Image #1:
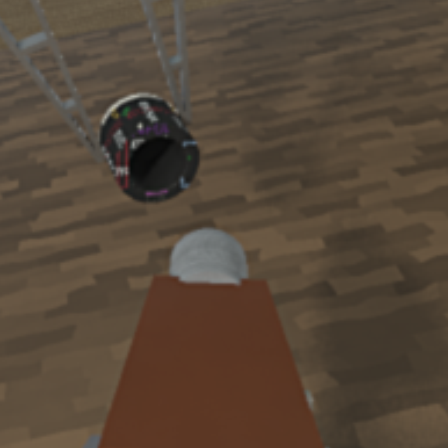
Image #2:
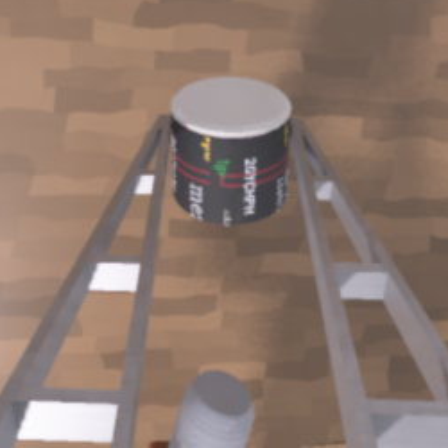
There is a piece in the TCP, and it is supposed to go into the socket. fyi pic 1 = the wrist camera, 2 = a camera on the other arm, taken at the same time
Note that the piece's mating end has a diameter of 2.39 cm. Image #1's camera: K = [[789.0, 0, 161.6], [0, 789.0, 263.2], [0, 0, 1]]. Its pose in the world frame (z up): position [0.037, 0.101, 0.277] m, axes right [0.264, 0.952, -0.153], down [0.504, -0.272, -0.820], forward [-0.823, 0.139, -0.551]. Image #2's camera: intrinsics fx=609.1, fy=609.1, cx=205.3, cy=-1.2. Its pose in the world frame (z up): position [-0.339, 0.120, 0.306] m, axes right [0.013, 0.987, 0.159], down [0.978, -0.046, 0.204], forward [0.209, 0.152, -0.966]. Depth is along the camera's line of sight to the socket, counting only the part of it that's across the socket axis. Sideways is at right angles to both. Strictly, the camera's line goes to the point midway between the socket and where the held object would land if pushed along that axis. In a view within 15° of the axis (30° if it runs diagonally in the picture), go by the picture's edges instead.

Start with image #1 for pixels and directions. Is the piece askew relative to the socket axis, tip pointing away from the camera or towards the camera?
Away

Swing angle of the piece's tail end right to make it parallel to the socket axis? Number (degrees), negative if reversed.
15

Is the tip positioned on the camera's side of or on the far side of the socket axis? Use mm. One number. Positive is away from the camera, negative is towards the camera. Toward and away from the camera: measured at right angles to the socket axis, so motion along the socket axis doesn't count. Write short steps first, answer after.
Image #1: tip at (208, 255), socket at (157, 165)
Image #2: tip at (223, 392), socket at (229, 189)
Let g be the gap along the axis, d the offset away from image #1's camera, and s the offset to the right in image #1
s ≈ -0.5 mm
In image #1 it looks 32.9 mm out along the axis: 0.54 g + 0.84 d = 32.9
In image #2 it looks 64.4 mm out along the axis: 0.83 g - 0.55 d + 0.06 s = 64.4
Solving: g = 72.6 mm, d = -7.5 mm
Final answer: -7.5

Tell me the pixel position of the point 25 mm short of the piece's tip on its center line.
(208, 299)

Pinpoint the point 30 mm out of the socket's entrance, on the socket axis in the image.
(180, 203)

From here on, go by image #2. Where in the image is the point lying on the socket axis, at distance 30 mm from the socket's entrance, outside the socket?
(228, 270)

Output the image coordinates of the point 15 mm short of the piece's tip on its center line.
(210, 431)

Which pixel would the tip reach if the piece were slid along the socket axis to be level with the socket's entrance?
(225, 203)

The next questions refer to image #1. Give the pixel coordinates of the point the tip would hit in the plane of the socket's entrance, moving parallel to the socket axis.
(148, 152)

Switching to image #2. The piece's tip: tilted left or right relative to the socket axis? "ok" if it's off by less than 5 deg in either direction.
Right
